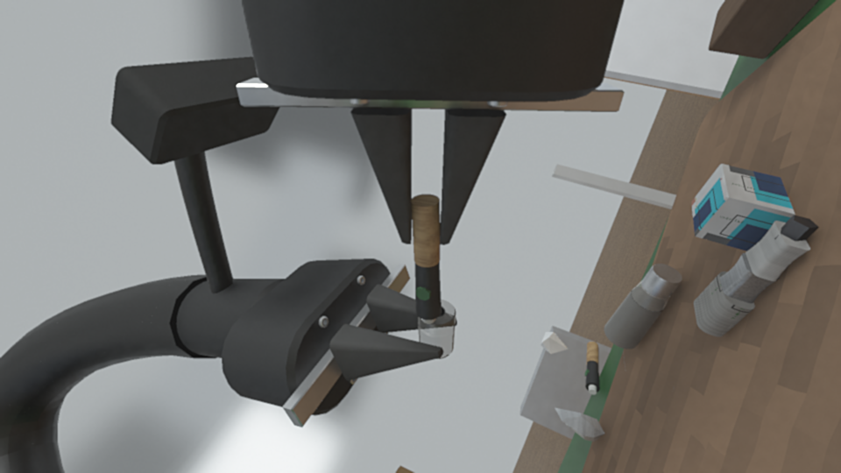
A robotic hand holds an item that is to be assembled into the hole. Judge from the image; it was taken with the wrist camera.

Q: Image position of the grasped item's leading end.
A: [428, 318]

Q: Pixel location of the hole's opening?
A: [437, 311]

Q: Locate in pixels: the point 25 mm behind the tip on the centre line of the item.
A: [427, 273]

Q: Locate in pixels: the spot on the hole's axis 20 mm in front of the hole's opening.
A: [437, 276]

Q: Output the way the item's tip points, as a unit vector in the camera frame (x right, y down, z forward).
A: [0.03, 0.85, 0.53]

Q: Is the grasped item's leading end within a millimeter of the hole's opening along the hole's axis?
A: yes

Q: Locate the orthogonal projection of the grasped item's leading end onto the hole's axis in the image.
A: [437, 310]

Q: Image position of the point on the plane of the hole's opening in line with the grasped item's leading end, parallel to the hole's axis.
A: [428, 319]

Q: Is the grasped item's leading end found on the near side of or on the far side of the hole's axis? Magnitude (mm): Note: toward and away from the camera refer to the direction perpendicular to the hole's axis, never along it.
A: 5.2 mm to the near side

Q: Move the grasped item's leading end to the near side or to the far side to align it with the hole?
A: far side

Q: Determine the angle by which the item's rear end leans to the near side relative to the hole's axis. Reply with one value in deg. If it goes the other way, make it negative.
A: 0

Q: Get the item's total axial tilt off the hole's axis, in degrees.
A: 1
